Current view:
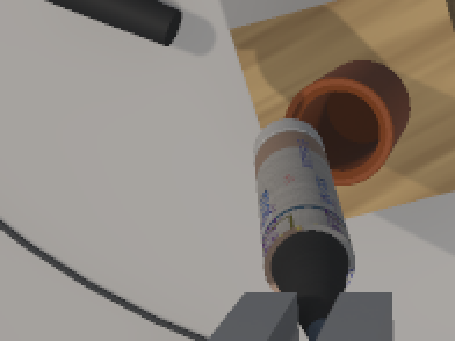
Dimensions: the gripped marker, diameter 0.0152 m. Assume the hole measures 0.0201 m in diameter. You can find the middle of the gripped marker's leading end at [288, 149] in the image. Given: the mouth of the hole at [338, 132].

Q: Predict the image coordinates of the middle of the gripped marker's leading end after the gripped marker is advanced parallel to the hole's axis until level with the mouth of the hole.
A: [309, 132]
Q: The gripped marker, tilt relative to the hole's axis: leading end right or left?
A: left
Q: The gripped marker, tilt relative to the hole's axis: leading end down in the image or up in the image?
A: up
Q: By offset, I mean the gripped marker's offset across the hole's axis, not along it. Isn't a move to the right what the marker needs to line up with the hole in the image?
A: Yes
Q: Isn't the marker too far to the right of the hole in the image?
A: No
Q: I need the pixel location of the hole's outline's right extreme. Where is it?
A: [379, 132]
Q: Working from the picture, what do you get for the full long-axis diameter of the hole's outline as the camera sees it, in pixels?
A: 83
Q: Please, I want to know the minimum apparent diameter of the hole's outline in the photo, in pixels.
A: 79
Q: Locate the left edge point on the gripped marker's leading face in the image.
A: [258, 152]
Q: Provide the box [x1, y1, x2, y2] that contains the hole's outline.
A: [297, 92, 378, 172]
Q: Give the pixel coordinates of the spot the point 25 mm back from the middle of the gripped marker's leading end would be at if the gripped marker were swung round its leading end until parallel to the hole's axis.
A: [262, 172]
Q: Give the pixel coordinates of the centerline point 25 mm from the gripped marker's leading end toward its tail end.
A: [296, 191]
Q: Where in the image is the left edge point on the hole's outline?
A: [297, 132]
